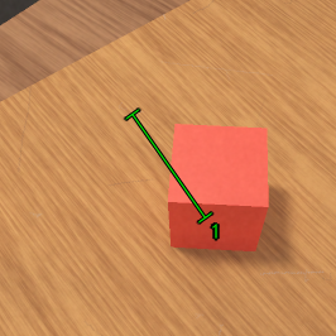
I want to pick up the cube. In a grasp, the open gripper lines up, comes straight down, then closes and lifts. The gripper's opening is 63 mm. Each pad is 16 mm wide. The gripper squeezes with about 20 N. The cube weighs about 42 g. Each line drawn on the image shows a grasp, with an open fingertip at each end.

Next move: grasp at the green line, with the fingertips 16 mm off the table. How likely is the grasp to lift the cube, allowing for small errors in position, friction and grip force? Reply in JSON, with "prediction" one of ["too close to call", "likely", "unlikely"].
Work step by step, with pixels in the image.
Open fingertips: (132, 114) and (205, 217)
Way in: a finger hits the cube at (226, 185).
Answer: {"prediction": "unlikely"}
